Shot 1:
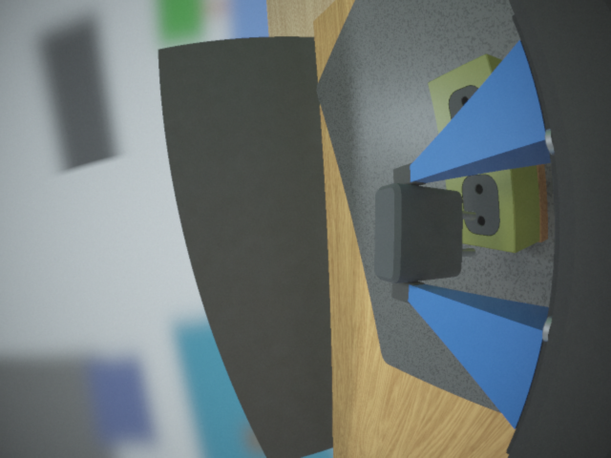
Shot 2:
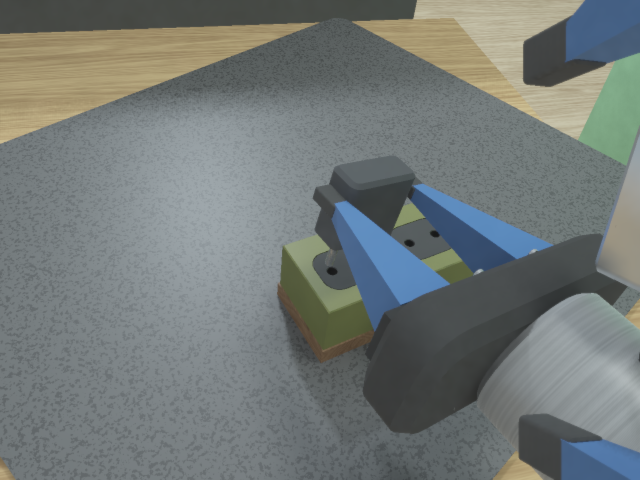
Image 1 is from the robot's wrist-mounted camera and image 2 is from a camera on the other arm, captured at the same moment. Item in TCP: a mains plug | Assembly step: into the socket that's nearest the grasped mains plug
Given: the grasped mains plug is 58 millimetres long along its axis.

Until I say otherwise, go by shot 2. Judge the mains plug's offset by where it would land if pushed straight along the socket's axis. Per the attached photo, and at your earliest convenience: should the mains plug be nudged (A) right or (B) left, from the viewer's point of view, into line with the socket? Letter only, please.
A

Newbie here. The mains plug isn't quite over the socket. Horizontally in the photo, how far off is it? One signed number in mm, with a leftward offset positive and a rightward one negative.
+2.6 mm

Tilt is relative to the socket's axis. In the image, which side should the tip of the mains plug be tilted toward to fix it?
Right

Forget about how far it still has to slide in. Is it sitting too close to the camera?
Yes

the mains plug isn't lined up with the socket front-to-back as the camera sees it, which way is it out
forward, toward the camera

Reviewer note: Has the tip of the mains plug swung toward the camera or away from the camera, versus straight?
The tip has swung 7° toward the camera.

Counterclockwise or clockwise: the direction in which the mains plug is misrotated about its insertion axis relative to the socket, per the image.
counterclockwise

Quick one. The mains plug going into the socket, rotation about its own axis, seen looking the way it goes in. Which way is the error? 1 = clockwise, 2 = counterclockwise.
2
